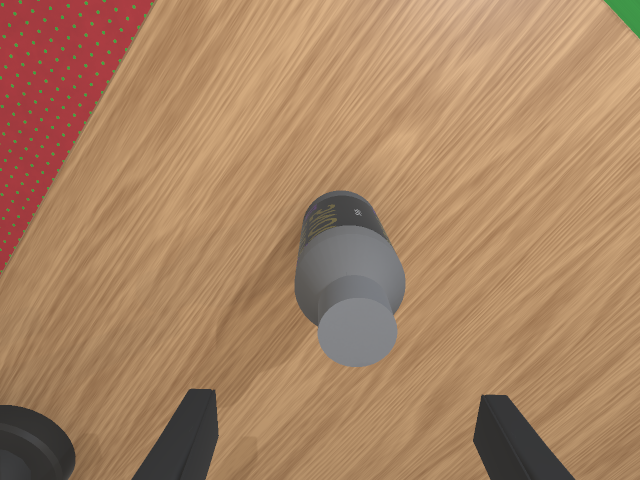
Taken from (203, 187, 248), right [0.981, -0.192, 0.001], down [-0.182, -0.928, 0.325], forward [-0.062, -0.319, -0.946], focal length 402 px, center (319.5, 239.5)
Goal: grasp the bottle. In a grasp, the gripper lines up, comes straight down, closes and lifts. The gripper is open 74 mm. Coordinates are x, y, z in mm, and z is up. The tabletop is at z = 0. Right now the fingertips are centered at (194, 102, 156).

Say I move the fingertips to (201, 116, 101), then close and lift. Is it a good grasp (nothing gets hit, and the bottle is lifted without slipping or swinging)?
Yes
